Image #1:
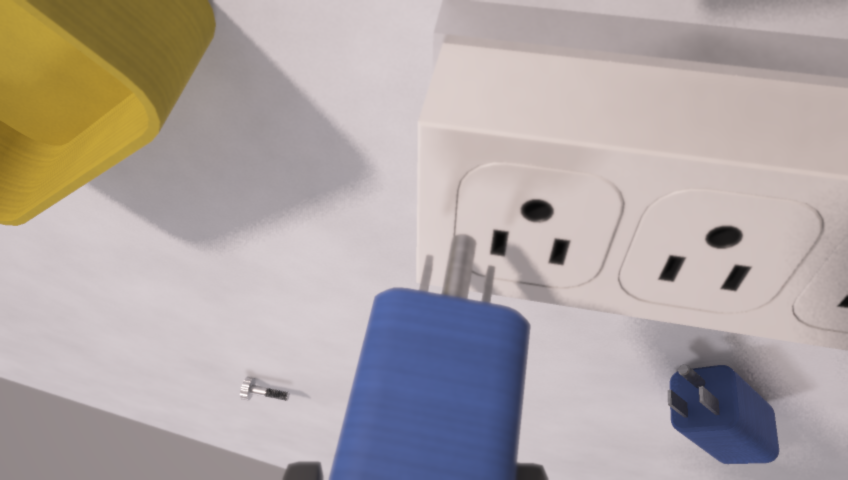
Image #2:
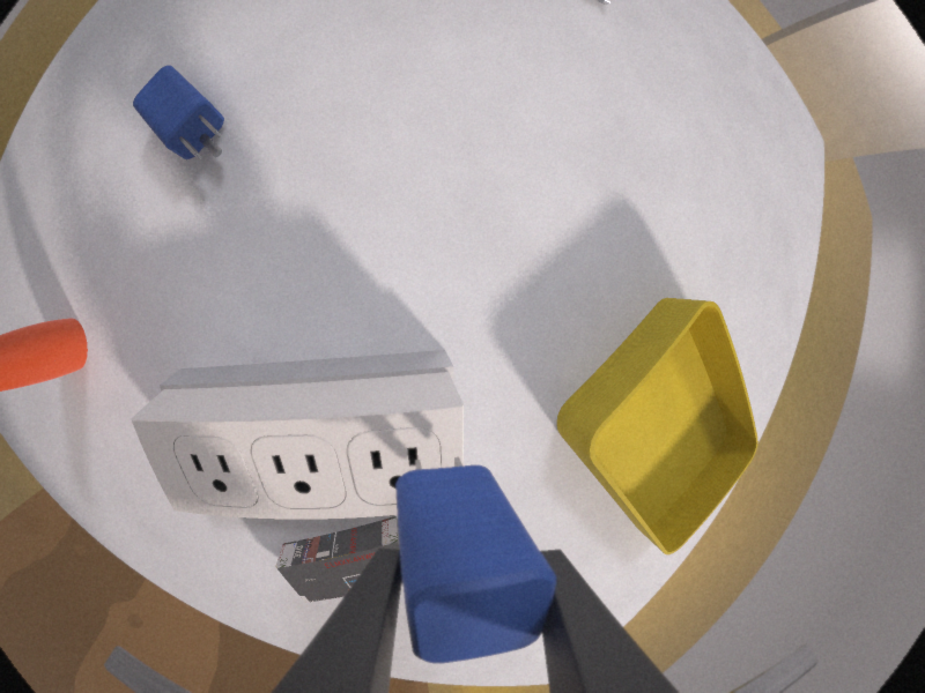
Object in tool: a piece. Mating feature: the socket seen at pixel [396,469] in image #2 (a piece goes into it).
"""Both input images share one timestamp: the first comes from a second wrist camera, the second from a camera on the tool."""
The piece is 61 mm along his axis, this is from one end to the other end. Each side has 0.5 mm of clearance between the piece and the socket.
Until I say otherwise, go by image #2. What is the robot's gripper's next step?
Swing the piece's back end 11° away from the viewer, pivoting on its tip. Turn it 3° anticlockwise, as seen from its back end. Move the piece 13.5 mm to the left. Then push it straight in.
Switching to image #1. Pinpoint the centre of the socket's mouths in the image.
[532, 231]
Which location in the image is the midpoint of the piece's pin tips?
[461, 254]
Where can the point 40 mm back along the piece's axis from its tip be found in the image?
[426, 458]
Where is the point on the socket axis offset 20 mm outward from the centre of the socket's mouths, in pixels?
[525, 308]
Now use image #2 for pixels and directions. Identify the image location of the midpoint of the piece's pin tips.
[437, 479]
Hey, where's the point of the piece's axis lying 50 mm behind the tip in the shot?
[471, 589]
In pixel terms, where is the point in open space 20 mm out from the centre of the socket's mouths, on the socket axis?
[399, 509]
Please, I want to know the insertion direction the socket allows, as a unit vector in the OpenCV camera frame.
[-0.19, -0.29, 0.94]
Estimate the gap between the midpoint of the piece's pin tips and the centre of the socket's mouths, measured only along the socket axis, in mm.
8.5 mm
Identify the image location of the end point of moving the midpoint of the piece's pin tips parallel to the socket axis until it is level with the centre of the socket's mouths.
[434, 464]
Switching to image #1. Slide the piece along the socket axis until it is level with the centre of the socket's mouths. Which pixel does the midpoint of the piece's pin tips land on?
[467, 224]
